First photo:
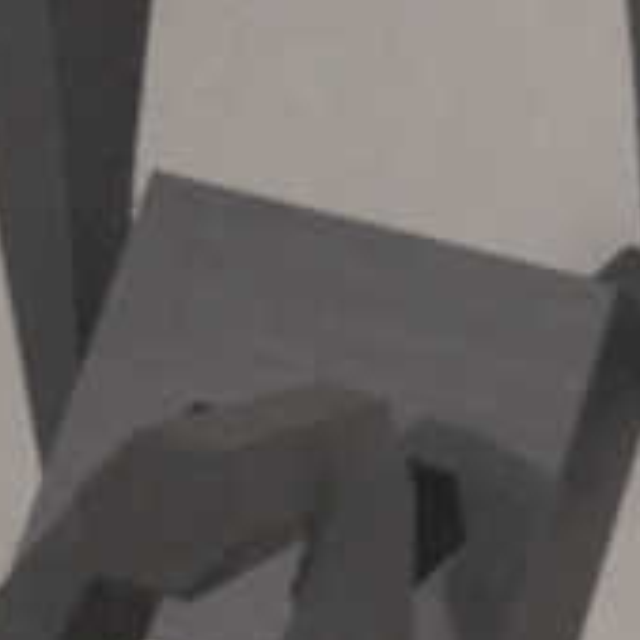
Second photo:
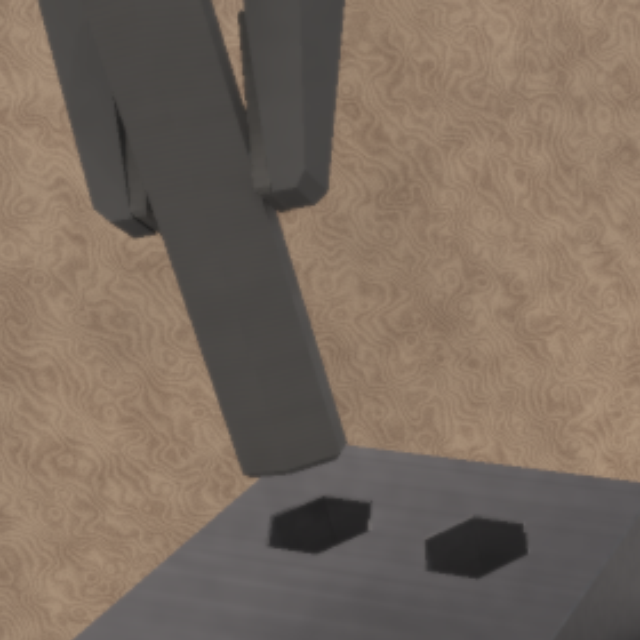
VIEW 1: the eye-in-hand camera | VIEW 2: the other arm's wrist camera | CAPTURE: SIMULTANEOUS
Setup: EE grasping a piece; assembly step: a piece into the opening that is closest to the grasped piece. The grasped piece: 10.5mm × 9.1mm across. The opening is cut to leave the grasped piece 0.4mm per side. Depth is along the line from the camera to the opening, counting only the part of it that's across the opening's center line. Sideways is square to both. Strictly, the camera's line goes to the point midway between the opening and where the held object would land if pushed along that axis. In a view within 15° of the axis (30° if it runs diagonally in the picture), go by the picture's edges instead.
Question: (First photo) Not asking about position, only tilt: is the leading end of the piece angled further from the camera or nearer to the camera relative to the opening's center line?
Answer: Further

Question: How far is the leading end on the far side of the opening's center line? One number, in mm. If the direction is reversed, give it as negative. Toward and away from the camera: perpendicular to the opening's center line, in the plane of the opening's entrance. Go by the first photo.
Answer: 3.7

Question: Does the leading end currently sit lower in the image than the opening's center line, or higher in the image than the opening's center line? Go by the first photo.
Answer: Higher

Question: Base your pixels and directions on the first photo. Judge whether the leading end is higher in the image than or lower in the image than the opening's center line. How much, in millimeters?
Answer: Higher, 3.3 mm

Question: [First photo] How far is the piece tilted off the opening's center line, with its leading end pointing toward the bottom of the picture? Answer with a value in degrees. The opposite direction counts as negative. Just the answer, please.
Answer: -10

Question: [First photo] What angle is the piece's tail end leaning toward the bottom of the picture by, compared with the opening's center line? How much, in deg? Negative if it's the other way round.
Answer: 10
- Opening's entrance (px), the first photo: (402,520)
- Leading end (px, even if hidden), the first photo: (342,445)
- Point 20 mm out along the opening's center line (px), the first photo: (315,480)
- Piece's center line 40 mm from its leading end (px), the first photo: (199,501)
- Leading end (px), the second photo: (298,463)
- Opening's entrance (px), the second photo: (320,522)
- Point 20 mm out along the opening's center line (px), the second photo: (264,345)
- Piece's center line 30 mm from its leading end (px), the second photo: (192,135)
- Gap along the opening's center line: 9.8 mm
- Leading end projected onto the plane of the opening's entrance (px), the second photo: (324,547)
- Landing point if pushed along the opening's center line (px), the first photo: (383,466)

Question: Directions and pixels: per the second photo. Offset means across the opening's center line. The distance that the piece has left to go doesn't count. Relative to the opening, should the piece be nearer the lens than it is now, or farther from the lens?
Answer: Farther

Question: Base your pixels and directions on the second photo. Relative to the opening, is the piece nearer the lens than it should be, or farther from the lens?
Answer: Nearer
